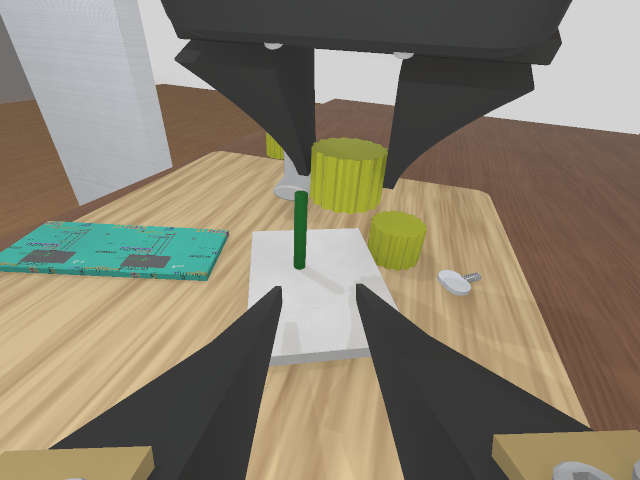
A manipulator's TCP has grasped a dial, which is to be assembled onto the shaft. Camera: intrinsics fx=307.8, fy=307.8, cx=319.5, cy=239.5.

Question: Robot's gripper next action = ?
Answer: Shift the dial 21.2 mm to the left and 2.3 mm further from the camera. Then guide it straight on.

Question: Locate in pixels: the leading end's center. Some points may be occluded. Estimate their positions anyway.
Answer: [344, 197]

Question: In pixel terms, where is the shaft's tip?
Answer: [301, 192]

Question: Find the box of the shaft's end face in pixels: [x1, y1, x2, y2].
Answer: [295, 190, 307, 195]

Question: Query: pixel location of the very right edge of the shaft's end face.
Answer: [307, 193]

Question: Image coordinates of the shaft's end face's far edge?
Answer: [301, 190]

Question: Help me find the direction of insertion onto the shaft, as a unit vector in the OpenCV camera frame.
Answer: [-0.06, 0.84, 0.55]

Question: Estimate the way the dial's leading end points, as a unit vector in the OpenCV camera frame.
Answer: [-0.06, 0.84, 0.55]

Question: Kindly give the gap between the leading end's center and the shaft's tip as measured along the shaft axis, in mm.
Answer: 0.1 mm

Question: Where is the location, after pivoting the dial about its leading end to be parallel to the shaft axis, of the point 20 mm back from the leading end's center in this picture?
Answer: [349, 156]

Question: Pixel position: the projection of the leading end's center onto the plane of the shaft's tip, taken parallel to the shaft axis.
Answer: [344, 197]

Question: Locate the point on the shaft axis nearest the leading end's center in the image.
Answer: [301, 192]
